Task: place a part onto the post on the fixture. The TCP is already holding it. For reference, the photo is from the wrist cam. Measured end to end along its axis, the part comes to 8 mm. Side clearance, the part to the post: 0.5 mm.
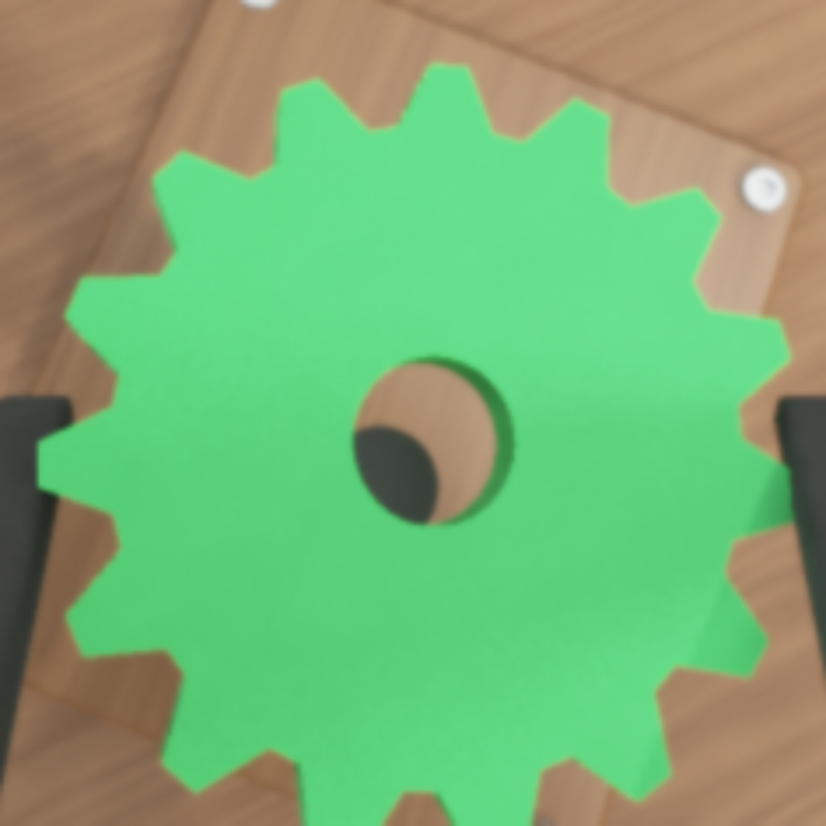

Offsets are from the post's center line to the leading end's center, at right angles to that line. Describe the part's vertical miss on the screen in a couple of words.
Too far up
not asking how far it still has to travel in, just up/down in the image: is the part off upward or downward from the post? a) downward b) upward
b
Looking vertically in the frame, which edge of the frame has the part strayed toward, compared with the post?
The top edge
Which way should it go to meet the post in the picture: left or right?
Left
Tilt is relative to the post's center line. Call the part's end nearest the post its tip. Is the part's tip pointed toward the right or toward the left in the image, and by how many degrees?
Toward the left, 4°
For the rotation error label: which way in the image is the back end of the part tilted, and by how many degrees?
Right, 4°
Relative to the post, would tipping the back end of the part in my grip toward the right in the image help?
No
